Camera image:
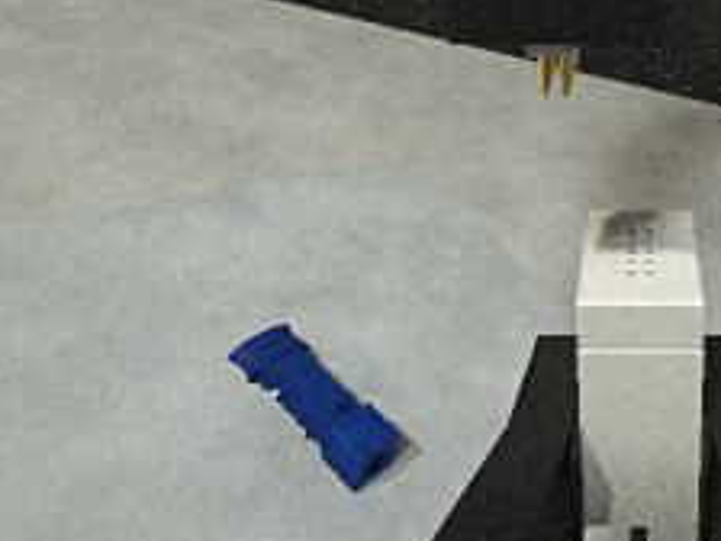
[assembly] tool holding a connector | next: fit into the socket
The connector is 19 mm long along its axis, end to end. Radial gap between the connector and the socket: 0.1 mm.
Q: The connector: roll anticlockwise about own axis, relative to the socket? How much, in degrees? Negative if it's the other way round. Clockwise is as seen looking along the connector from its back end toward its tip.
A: -2
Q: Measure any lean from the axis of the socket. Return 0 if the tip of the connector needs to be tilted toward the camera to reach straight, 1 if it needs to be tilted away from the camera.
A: 0
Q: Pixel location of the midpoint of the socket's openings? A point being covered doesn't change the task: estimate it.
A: (640, 250)
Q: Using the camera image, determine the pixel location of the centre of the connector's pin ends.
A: (561, 75)
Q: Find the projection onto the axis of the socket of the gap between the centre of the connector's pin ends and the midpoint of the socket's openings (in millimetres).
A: 27.2
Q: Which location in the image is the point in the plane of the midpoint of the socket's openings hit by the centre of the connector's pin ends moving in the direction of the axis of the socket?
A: (567, 258)
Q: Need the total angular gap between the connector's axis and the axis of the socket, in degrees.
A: 8
